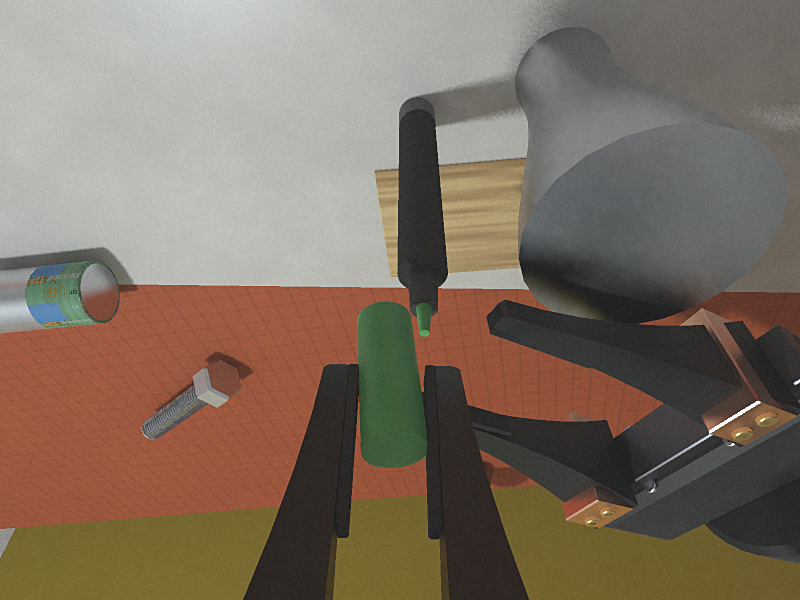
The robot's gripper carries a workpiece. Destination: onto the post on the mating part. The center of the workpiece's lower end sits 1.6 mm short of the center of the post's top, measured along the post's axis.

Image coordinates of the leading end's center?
(384, 320)
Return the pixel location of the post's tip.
(424, 333)
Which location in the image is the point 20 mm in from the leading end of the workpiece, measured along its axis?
(389, 384)
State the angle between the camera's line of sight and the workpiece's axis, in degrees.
46
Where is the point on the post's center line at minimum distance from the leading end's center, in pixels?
(424, 338)
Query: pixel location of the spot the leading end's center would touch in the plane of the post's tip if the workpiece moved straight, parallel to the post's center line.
(384, 315)
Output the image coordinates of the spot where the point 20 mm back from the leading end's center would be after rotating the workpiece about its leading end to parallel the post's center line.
(381, 386)
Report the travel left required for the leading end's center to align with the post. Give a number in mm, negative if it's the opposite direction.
-10.3
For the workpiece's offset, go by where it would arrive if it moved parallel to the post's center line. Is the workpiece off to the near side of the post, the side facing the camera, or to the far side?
near
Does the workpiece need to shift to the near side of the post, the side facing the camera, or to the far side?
far
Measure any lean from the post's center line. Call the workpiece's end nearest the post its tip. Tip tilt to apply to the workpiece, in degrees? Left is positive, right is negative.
-5°
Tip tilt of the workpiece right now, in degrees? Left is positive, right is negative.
+5°
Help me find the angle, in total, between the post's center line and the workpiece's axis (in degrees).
5
